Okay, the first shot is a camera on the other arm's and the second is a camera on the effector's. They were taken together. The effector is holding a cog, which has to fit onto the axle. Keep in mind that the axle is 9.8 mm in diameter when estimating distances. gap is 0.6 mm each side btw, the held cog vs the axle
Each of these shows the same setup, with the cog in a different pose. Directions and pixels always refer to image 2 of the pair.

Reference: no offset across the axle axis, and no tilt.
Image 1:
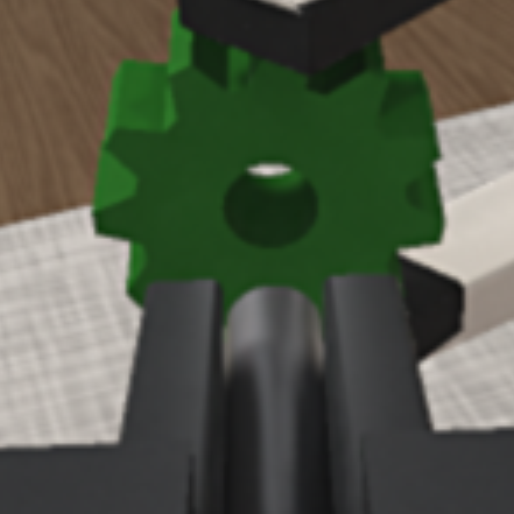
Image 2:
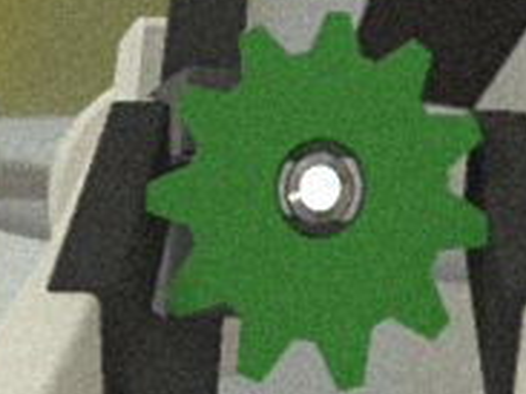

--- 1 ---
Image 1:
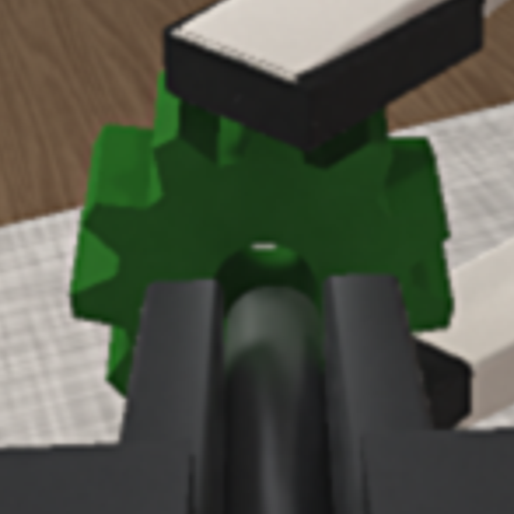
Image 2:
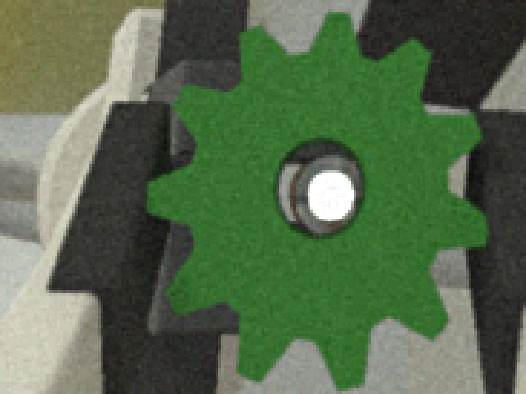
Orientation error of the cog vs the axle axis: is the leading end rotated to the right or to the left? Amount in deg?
0.0°
